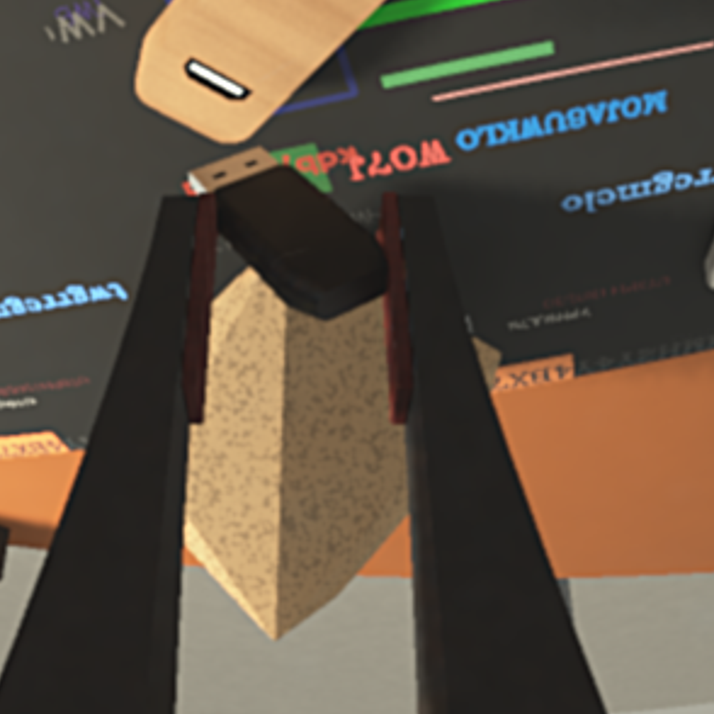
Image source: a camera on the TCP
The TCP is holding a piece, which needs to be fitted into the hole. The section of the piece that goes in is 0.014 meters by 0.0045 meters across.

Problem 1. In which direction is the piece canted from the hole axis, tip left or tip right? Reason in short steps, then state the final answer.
Tip at (225,169)
30 mm back along its center line: (316,257)
If it were straight, that would be at (214,307)
The difference has a component of 96.2 px right
At about 6.57 px/mm, that's 96.2 / 6.57 = 14.6 mm
Its rear end leans asin(14.6 / 30) = 29° that way, so its tip points left
Answer: Left
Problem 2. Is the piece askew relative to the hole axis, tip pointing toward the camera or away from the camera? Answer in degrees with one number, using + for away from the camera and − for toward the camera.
18
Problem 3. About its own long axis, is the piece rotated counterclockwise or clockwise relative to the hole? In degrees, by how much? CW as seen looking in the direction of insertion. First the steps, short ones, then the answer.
Across its tip, its midline runs from (189,182) to (260,156)
Matched to the hole, that would run from (193,159) to (255,178)
So it's rolled about 37° counterclockwise
Answer: 37° counterclockwise
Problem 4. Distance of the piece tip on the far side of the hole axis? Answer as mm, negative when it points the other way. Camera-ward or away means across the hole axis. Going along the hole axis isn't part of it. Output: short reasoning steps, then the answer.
Tip at (225,169), hole at (216,81)
Gap along the axis ≈ 20.7 mm
Pushed straight in, it lands at (231,93)
Its miss has a component of 9.8 px away from the camera
Scale that way ≈ 4.03 px/mm
Offset = 9.8 / 4.03 = 2.4 mm
Answer: 2.4
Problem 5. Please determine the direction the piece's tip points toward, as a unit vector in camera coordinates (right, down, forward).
[-0.51, -0.49, 0.71]
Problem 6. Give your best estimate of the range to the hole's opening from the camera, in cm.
17.4 cm
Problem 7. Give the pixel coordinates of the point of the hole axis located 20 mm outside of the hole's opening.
(208,155)
